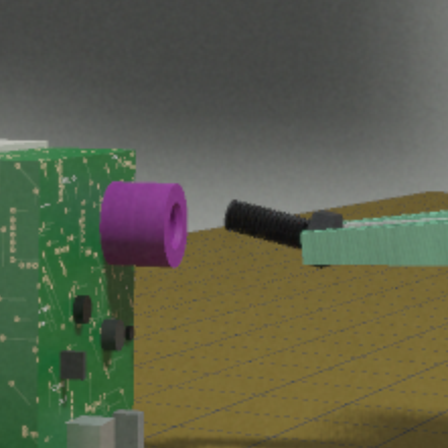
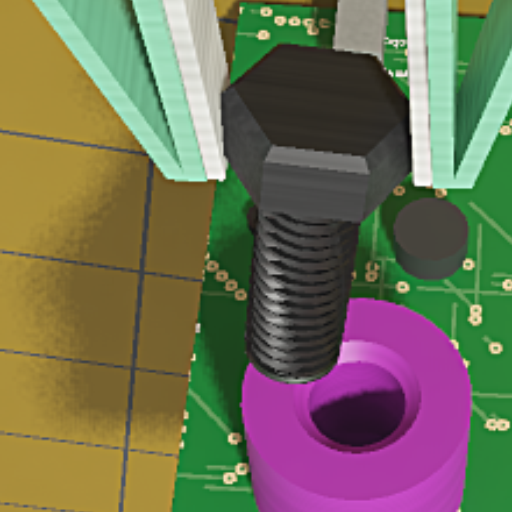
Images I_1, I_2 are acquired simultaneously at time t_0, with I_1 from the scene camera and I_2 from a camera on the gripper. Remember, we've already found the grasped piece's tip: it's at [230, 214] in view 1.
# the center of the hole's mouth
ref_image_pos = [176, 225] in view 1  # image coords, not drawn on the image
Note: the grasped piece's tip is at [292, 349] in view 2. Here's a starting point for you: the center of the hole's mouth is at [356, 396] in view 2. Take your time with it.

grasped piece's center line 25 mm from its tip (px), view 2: [321, 118]
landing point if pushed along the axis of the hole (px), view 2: [298, 419]
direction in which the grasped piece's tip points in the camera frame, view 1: [-0.89, -0.21, 0.41]
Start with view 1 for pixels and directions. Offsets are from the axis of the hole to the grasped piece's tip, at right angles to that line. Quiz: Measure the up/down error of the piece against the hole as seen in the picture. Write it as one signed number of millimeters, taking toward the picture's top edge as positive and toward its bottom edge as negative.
+3.1 mm
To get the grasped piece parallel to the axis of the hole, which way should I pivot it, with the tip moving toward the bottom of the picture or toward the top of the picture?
down
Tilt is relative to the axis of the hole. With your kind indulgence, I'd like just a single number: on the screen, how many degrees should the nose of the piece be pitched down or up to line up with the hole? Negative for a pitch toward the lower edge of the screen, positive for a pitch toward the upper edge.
-12.0°
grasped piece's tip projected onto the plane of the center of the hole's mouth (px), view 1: [181, 212]
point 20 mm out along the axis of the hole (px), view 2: [353, 273]
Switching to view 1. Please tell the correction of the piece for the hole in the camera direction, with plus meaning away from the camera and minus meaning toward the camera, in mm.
-4.7 mm
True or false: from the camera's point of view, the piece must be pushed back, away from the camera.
False
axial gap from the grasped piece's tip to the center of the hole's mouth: 12.2 mm
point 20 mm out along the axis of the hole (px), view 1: [256, 228]
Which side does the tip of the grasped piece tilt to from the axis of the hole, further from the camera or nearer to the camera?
further
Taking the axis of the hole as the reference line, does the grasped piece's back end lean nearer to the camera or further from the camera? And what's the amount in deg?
nearer, 5.2 degrees
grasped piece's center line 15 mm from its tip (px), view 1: [288, 229]
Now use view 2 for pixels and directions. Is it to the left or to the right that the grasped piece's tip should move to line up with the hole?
right
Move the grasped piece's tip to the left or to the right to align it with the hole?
right
